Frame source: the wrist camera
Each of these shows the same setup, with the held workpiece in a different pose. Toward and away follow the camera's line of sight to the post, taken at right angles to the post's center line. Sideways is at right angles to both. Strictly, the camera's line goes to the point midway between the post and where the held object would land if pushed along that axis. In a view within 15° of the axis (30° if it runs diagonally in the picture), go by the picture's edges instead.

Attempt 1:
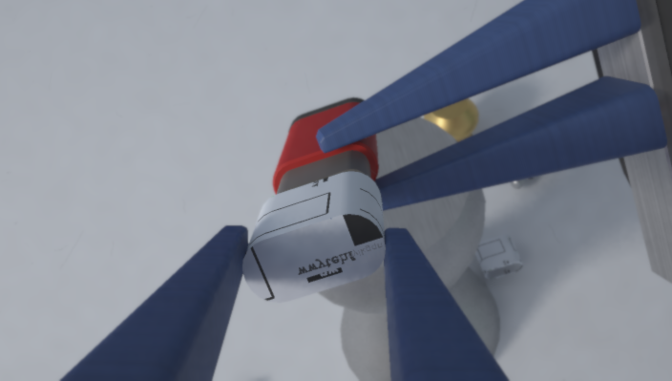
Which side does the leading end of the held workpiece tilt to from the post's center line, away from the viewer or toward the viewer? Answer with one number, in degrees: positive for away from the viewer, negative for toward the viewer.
0

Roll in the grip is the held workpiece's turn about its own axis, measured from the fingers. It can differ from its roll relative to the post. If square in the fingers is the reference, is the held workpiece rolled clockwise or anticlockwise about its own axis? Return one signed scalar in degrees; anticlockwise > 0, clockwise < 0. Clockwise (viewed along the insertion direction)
20

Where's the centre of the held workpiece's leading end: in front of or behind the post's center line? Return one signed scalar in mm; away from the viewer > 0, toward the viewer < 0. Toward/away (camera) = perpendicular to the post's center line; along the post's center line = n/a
0.0

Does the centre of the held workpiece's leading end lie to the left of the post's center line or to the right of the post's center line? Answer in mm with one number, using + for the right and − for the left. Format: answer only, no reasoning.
0.0

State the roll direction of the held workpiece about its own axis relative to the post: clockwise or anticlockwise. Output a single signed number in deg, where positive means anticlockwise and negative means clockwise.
0
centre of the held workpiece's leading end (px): [320, 210]

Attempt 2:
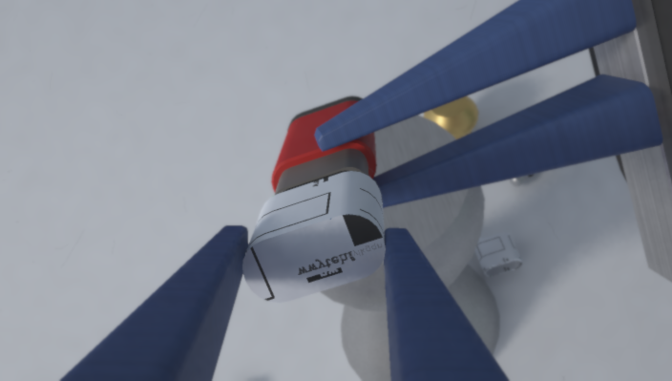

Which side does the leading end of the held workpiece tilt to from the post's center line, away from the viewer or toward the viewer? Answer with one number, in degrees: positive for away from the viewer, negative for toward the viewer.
0

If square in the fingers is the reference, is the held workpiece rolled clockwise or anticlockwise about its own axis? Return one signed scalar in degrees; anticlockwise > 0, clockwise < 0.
20

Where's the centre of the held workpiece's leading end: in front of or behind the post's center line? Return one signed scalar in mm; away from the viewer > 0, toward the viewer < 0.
-0.2

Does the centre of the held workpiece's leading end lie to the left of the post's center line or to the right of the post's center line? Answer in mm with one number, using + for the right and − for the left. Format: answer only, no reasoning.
0.5

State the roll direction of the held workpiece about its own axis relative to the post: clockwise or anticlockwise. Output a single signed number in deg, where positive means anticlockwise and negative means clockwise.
0
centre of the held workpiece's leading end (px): [320, 209]

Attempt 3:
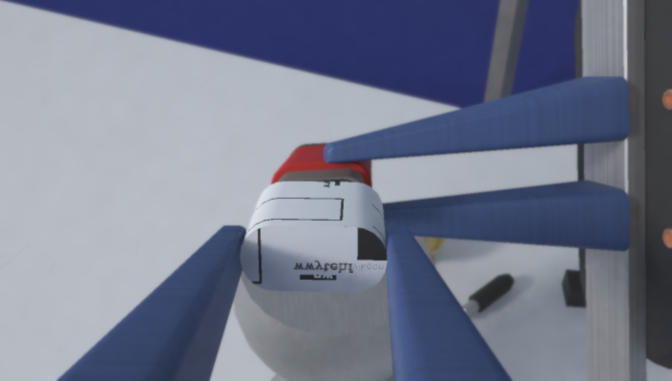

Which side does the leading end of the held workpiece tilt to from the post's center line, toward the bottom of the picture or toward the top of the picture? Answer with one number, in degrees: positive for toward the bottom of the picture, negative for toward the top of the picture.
-11

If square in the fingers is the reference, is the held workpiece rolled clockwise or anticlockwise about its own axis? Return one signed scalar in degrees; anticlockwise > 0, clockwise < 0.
0

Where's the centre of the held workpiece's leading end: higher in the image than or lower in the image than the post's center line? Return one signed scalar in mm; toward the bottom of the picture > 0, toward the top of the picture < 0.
-0.6

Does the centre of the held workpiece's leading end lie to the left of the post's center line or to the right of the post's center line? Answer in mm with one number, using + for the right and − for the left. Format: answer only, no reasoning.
1.9

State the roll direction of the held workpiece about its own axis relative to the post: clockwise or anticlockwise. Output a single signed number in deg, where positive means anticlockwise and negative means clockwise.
-4
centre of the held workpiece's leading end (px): [320, 210]

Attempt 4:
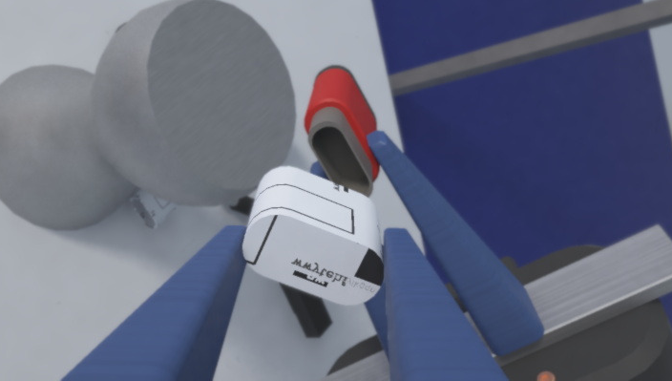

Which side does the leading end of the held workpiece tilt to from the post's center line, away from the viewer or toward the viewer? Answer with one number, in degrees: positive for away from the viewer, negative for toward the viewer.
-3

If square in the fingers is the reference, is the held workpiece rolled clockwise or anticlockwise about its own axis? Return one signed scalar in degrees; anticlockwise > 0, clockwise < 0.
-23

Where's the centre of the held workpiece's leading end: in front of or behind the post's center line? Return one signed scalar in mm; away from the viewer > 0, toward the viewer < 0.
3.1

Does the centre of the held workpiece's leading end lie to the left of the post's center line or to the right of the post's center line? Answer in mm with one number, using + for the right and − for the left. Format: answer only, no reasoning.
-3.9

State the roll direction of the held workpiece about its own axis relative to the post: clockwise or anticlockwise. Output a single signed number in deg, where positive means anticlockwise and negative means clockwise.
37
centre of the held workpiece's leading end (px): [317, 206]

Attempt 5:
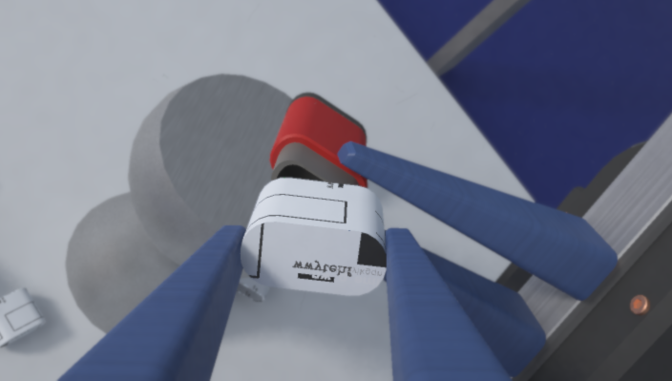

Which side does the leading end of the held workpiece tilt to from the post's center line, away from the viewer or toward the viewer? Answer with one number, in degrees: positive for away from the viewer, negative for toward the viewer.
0

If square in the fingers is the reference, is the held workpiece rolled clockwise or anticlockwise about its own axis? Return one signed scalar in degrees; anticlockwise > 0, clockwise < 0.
-6

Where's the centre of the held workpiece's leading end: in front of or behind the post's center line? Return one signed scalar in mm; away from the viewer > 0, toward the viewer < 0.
-1.6

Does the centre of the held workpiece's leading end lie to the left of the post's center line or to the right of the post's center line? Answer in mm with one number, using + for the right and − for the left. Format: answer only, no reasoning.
1.5

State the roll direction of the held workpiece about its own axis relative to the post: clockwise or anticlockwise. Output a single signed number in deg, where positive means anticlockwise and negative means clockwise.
27
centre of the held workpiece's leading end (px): [320, 210]

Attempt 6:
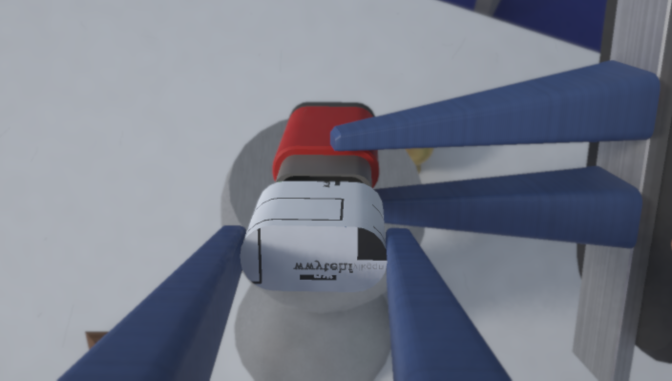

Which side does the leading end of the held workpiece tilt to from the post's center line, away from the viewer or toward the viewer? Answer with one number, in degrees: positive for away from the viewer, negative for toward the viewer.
0

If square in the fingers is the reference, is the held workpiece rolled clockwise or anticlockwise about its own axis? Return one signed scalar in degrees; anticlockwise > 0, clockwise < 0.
0

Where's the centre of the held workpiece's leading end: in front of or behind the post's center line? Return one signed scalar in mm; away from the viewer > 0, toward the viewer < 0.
0.0

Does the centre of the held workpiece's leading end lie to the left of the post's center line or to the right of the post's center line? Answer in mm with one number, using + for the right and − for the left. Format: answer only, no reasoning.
0.0

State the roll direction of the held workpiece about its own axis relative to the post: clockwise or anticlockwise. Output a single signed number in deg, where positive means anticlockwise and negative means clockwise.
0
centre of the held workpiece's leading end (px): [320, 210]

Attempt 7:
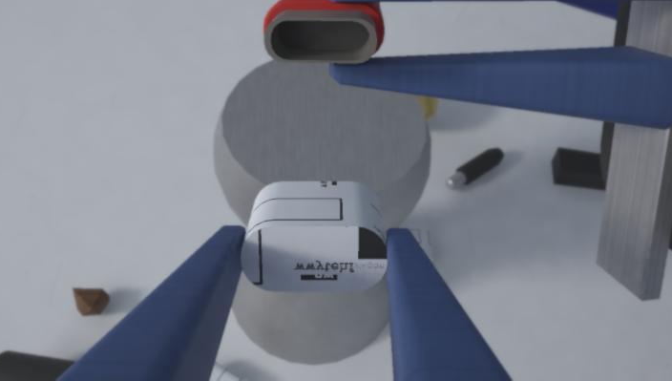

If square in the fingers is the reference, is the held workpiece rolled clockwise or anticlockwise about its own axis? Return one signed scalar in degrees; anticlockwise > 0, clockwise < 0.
0

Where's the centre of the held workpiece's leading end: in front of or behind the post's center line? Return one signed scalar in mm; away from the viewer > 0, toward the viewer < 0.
33.7

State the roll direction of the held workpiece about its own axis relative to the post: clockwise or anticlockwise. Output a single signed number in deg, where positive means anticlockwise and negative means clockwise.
0
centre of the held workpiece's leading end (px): [317, 209]

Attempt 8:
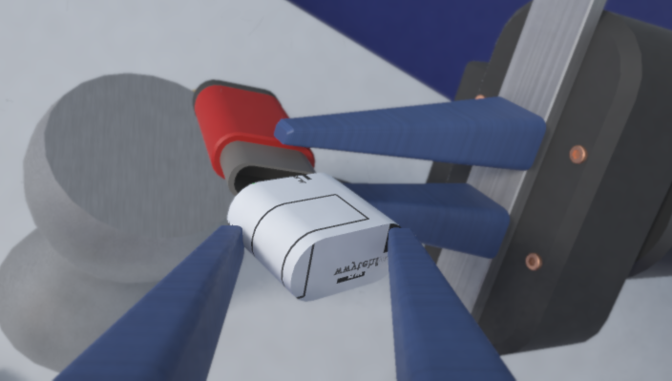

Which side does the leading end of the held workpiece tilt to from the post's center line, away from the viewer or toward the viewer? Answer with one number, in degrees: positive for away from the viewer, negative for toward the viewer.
-13

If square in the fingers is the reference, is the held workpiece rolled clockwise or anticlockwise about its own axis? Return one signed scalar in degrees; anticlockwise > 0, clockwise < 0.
-12

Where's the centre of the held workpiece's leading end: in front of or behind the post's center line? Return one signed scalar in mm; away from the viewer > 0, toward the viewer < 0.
-3.5

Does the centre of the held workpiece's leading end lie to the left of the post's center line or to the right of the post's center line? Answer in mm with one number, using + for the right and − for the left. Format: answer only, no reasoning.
-0.4

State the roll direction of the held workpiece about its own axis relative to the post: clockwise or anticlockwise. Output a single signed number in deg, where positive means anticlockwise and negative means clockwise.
7
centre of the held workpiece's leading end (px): [283, 205]
